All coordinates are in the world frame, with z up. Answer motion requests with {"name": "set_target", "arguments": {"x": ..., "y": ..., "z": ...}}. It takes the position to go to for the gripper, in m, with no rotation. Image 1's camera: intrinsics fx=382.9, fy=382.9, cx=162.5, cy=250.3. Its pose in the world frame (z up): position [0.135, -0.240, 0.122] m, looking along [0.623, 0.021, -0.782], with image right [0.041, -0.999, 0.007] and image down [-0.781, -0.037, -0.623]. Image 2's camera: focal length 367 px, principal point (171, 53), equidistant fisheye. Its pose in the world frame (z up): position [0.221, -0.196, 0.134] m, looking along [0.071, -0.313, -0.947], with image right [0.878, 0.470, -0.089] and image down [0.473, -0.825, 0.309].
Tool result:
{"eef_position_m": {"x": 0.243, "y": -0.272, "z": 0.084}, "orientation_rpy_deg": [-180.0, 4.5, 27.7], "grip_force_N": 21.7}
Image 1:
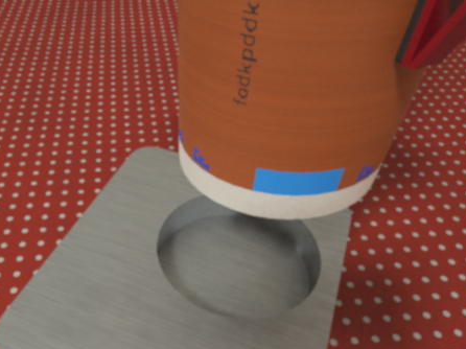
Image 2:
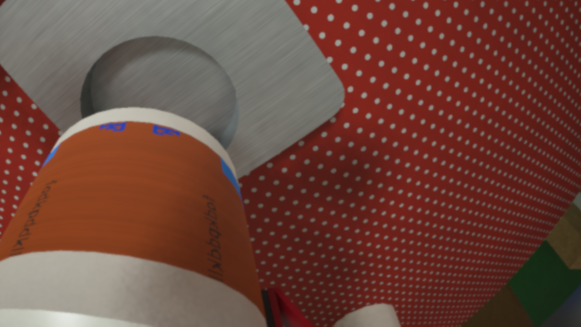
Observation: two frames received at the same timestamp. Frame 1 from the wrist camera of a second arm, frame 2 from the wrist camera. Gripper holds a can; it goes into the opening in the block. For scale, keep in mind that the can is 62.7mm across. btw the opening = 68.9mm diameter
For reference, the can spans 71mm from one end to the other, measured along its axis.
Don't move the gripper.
{"name": "set_target", "arguments": {"x": 0.243, "y": -0.272, "z": 0.084}}
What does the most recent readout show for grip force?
21.7 N
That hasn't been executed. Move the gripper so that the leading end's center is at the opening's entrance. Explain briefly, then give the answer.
Now at {"x": 0.243, "y": -0.272, "z": 0.084}
Move by {"x": -0.002, "y": 0.005, "z": -0.045}
x: 0.243 - 0.002 = 0.241
y: -0.272 + 0.005 = -0.267
z: 0.084 - 0.045 = 0.039
Final answer: {"name": "set_target", "arguments": {"x": 0.241, "y": -0.267, "z": 0.039}}
